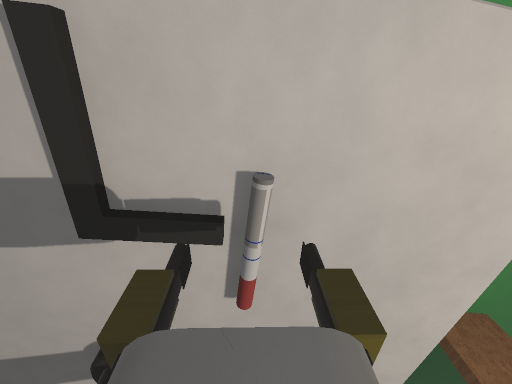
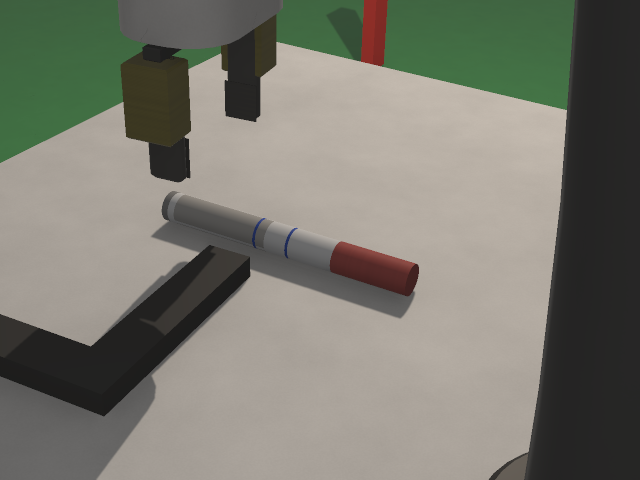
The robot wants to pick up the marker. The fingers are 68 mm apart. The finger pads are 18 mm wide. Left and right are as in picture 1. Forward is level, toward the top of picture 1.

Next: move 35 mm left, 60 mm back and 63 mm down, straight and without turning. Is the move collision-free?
No
